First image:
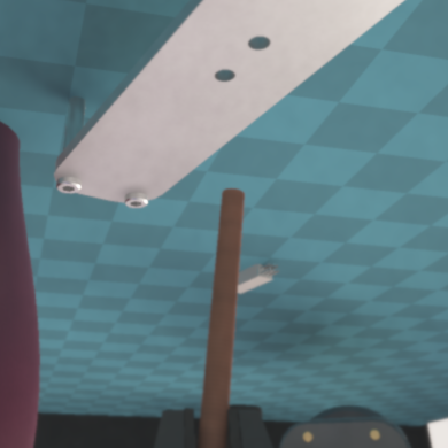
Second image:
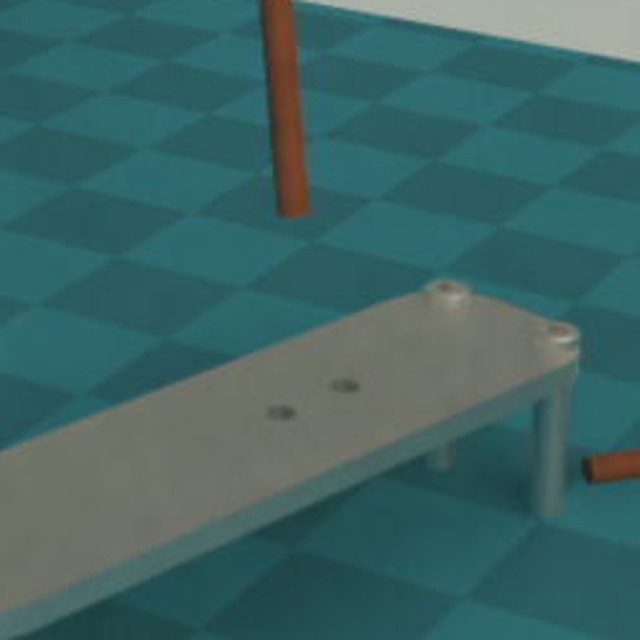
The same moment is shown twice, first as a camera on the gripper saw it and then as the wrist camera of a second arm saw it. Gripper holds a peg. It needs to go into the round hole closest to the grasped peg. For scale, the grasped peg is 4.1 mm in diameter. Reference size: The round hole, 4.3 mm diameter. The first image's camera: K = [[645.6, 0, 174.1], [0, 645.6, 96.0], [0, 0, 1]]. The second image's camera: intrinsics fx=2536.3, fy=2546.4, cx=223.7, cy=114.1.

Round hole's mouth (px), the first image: (224, 75)
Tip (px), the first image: (233, 193)
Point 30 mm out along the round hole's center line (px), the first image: (232, 211)
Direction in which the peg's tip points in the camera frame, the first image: [0.13, -0.80, 0.59]
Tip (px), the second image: (292, 213)
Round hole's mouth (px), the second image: (280, 412)
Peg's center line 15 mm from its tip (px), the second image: (283, 98)
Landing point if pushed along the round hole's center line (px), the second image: (285, 408)
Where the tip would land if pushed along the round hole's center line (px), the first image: (226, 71)
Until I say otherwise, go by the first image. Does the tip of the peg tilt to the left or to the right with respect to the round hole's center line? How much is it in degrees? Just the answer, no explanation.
7° right
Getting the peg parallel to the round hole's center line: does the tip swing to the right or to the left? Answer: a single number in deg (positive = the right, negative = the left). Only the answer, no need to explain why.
-7
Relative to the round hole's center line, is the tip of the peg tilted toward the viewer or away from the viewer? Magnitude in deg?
3° away
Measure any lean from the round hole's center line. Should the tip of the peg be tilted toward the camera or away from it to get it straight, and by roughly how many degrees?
Toward the camera, 3°
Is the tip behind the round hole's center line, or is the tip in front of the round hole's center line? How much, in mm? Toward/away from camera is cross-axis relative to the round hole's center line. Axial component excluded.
1.4 mm in front
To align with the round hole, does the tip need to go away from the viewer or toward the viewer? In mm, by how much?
1.4 mm away
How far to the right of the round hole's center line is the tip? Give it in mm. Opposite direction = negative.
0.4
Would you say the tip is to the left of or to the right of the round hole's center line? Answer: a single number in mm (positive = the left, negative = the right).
-0.4
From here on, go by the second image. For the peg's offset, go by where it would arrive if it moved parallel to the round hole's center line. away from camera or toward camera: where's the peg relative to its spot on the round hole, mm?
away from camera, 1.3 mm
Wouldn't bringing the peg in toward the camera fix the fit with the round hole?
Yes
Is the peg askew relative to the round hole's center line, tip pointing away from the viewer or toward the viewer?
Toward
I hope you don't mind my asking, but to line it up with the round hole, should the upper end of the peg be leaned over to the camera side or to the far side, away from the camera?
Camera side
